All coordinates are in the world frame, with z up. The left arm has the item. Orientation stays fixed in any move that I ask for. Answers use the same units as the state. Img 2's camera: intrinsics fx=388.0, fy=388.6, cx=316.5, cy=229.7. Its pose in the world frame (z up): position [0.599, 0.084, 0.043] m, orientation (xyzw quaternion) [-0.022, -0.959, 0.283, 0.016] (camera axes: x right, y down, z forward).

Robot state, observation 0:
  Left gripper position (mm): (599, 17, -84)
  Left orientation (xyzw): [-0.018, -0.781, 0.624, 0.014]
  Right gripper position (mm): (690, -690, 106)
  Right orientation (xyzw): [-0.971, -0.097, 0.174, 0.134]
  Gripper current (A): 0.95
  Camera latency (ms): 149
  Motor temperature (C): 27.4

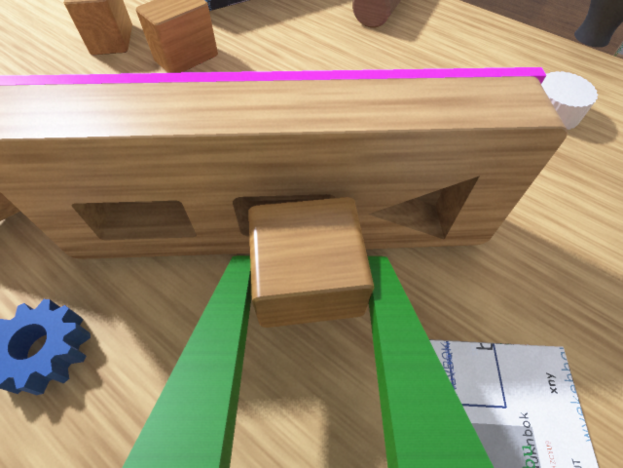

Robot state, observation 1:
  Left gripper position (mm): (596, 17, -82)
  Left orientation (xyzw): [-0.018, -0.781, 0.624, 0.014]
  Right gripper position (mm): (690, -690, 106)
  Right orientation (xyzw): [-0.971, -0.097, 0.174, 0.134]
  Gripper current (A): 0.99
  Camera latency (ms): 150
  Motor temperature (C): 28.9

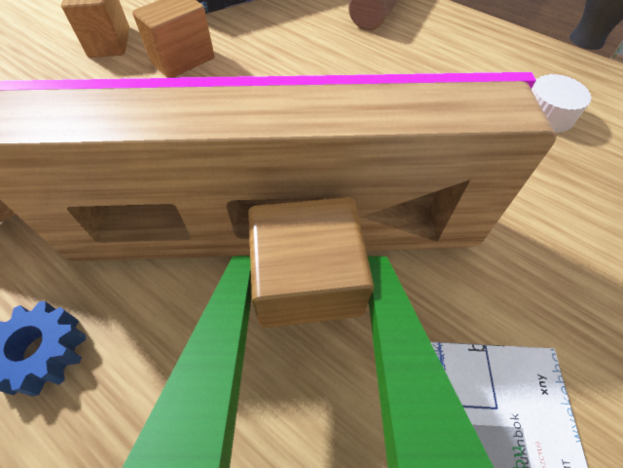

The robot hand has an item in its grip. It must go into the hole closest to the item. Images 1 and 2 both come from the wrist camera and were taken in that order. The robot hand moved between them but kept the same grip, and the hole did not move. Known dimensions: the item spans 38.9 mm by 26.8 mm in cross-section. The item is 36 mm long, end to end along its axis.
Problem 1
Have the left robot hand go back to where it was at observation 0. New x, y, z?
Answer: (599, 17, -84)

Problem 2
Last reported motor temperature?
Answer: 28.9 C

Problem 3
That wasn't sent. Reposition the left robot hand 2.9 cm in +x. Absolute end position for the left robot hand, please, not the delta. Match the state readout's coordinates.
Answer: (625, 17, -82)

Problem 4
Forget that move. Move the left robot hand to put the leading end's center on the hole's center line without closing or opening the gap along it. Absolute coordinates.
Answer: (605, 17, -92)
